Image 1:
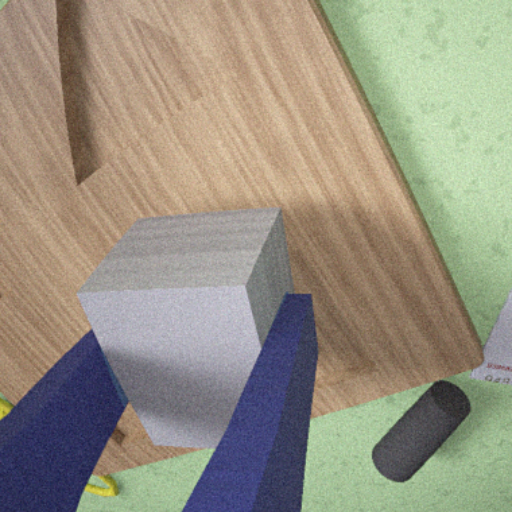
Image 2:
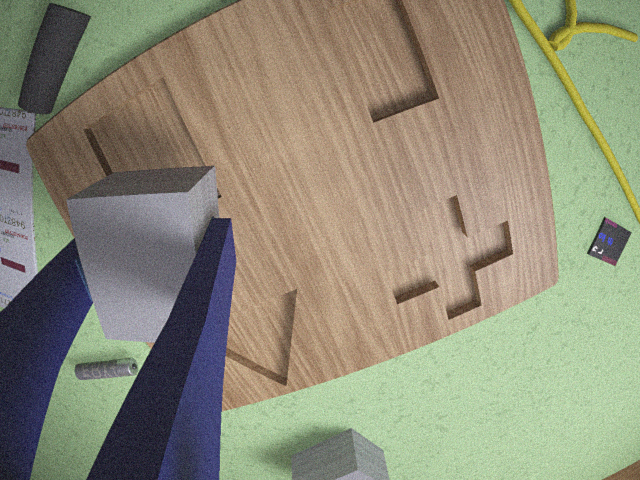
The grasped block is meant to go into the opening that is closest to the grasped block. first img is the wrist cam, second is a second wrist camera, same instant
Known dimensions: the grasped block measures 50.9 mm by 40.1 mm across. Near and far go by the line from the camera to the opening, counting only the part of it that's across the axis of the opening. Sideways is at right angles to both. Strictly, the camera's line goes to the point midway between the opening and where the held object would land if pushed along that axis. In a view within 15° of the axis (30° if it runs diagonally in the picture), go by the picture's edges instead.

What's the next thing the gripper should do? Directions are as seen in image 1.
Twist the grasped block 23 deg counterclockwise, as seen from its back end. Shift the grasped block 21.5 mm right and 18.4 mm away from the camera. Then push it straight in.
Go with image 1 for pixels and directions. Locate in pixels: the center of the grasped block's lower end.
[225, 294]
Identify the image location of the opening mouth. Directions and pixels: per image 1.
[286, 335]
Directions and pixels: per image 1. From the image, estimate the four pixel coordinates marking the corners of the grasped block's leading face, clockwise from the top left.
[138, 218], [281, 207], [308, 361], [187, 361]
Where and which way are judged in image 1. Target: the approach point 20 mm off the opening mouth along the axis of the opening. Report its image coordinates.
[275, 379]
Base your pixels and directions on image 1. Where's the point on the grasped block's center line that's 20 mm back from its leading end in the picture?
[204, 342]
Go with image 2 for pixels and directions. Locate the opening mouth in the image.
[148, 161]
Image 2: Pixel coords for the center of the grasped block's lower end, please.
[170, 234]
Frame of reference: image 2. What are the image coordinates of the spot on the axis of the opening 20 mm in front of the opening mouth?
[127, 173]
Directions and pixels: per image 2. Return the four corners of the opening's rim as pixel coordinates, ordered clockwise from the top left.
[83, 129], [163, 77], [221, 196], [140, 237]
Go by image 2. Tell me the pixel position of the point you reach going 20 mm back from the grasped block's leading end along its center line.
[152, 257]
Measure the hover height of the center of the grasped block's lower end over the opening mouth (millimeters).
13.0
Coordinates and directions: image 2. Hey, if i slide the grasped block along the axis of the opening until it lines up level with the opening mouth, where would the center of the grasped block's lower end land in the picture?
[180, 221]
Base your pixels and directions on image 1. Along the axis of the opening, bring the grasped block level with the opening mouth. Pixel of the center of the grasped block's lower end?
[238, 269]
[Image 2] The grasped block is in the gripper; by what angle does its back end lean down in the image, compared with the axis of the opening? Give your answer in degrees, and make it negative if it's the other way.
0
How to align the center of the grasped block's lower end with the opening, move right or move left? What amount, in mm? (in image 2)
10.8 mm left
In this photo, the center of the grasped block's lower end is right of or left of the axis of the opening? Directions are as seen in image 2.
right
